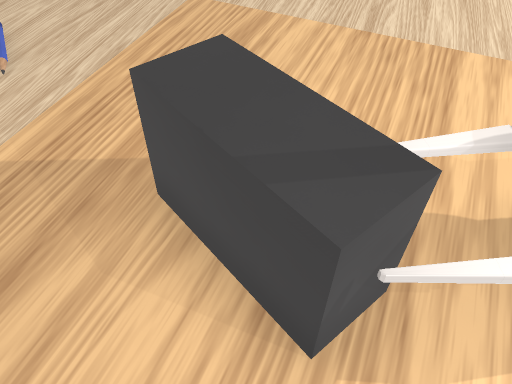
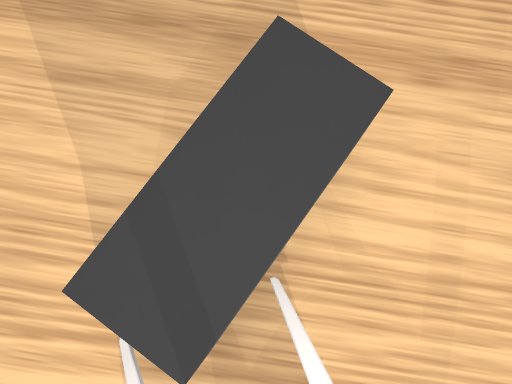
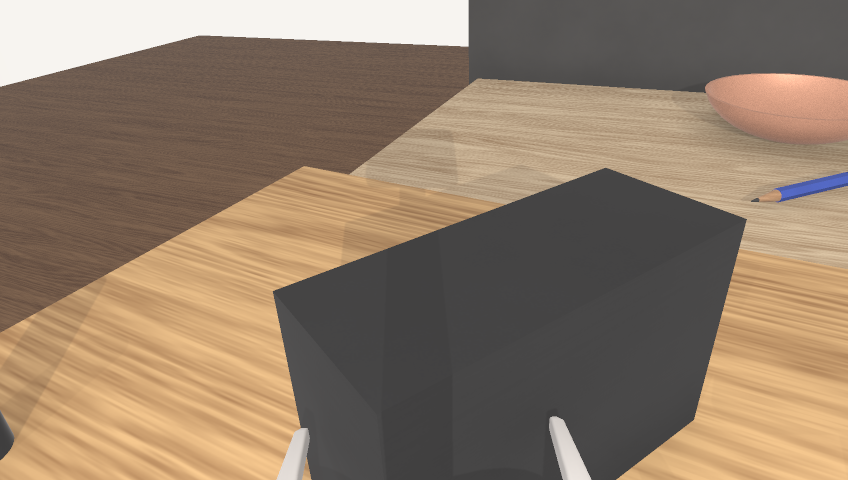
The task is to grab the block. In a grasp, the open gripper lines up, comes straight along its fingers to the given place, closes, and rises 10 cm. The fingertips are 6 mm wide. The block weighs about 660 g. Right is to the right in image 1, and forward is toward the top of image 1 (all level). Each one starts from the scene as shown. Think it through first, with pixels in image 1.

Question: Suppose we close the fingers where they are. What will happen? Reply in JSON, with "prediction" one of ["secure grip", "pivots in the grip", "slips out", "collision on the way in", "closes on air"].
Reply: Open fingertips: (337, 159) and (378, 272)
Their height above the table: 59 mm
Way in: clear.
The fingers overlap it by 25 mm from their tips.
They meet a corner or a slope.
That's too steep for friction to hold.
Answer: {"prediction": "slips out"}

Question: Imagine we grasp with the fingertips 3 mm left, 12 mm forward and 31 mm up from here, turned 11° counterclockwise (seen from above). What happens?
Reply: Open fingertips: (325, 95) and (398, 195)
Their height above the table: 90 mm
Way in: a finger hits the block at (417, 188).
Answer: A finger hits the block on the way in.
